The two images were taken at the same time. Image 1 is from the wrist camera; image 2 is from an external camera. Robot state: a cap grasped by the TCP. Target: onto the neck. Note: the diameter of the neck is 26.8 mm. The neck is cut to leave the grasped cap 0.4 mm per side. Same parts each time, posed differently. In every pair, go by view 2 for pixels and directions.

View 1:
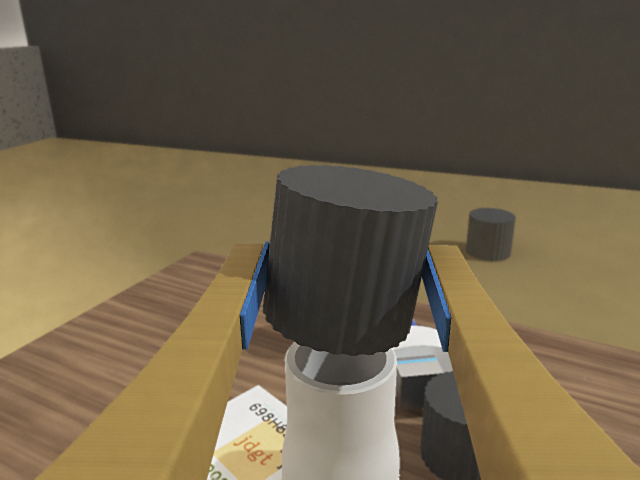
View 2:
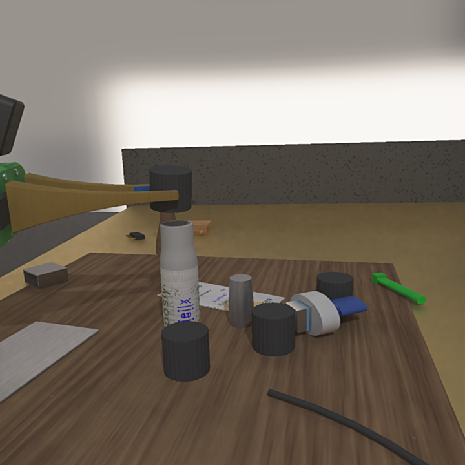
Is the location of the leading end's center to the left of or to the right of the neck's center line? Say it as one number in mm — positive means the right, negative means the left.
-3.8

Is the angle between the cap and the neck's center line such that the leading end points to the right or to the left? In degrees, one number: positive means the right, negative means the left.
-3

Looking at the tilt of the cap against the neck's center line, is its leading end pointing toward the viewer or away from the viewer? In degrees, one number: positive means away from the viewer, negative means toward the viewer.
8

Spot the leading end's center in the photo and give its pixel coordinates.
[170, 206]

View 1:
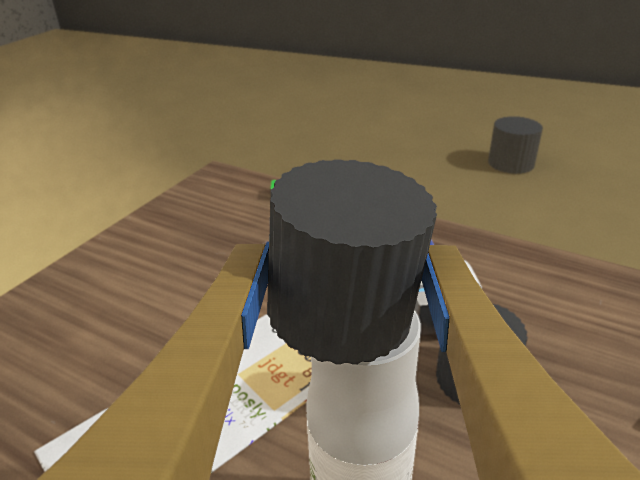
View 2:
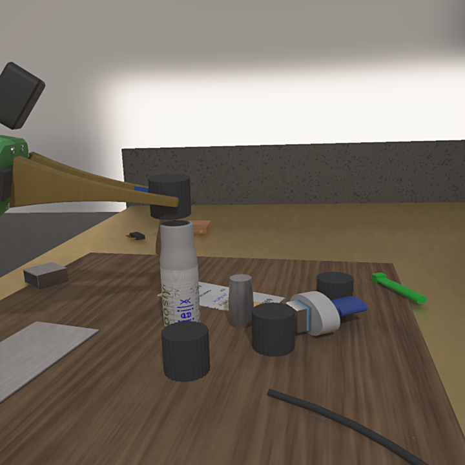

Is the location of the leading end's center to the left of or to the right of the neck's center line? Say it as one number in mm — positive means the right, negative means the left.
-4.0

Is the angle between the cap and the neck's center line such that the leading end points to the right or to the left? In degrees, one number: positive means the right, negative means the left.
0

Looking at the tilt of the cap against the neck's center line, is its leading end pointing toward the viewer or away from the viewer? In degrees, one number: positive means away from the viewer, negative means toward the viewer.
6

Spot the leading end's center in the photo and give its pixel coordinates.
[171, 214]

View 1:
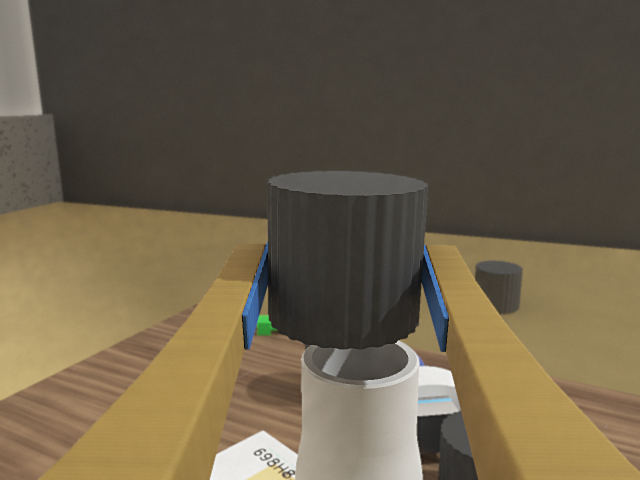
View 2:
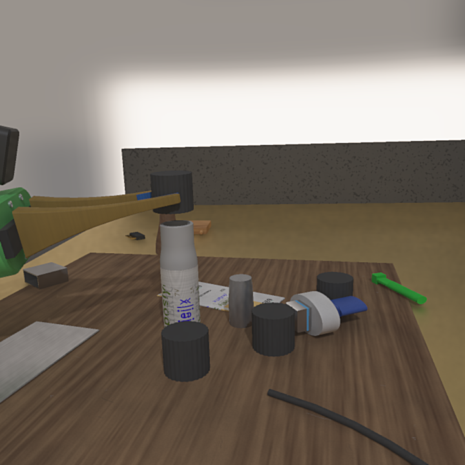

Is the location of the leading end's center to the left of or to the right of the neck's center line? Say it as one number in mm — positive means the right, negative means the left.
-1.9

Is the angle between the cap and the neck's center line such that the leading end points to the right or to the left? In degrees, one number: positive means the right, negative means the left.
0

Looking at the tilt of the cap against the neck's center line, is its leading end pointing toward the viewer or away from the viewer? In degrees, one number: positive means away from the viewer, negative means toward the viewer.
1

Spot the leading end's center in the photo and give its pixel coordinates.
[173, 209]

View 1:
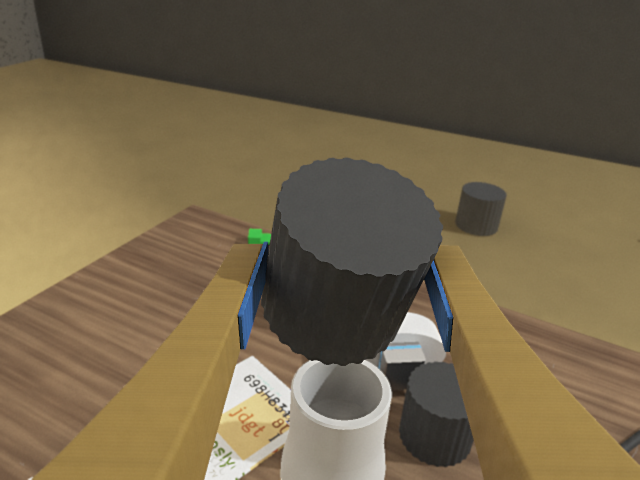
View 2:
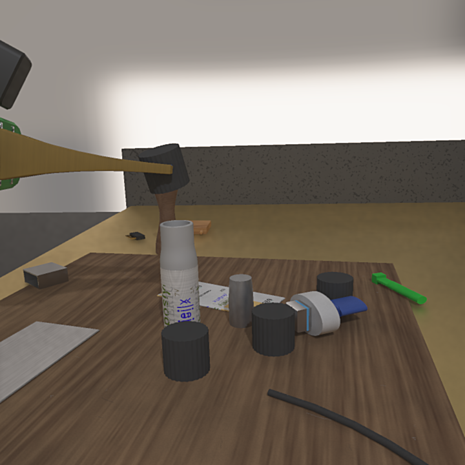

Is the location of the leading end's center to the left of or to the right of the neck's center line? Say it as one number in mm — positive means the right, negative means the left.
-3.5

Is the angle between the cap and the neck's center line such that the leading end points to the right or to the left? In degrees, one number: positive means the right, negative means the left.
14

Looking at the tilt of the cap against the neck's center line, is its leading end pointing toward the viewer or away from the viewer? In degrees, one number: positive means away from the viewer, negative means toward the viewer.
9

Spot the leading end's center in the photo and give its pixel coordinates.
[170, 185]
